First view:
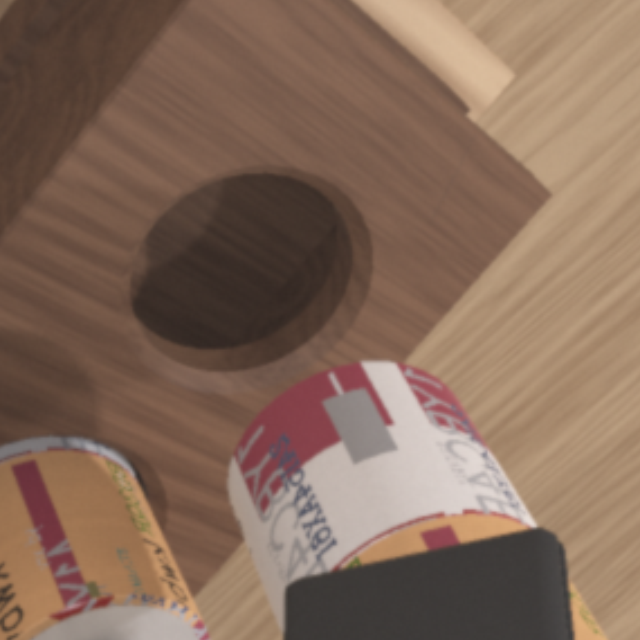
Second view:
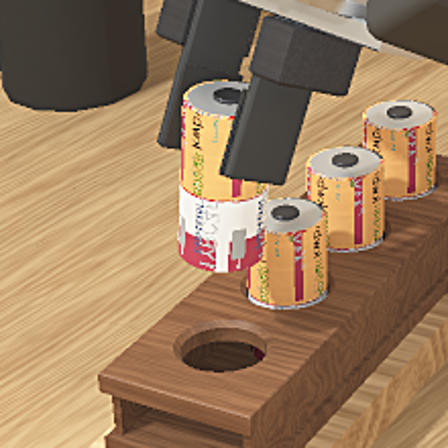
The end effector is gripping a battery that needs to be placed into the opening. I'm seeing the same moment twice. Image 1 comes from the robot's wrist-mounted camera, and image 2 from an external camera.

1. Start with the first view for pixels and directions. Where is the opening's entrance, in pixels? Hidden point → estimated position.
(251,286)
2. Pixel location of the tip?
(351,463)
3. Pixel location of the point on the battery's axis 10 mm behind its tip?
(382,525)
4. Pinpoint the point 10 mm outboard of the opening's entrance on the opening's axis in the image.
(281,333)
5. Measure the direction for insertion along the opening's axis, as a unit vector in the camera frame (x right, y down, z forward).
[-0.48, -0.65, 0.59]
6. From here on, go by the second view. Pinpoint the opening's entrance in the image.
(223,345)
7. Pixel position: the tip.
(220,251)
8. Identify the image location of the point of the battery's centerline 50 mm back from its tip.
(228,98)
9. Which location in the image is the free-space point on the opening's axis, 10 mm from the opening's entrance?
(221,317)
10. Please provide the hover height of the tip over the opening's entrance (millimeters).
33.0 mm
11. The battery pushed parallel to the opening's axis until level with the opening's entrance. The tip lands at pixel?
(225,343)
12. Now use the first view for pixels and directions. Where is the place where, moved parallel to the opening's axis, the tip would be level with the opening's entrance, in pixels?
(243,290)
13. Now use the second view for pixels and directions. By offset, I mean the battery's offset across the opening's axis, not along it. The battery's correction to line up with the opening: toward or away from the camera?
Toward
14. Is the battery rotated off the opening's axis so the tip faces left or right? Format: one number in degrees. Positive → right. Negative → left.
-5.1
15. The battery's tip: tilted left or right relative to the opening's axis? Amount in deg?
Left, 5.1°
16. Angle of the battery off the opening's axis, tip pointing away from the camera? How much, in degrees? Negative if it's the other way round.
1.0
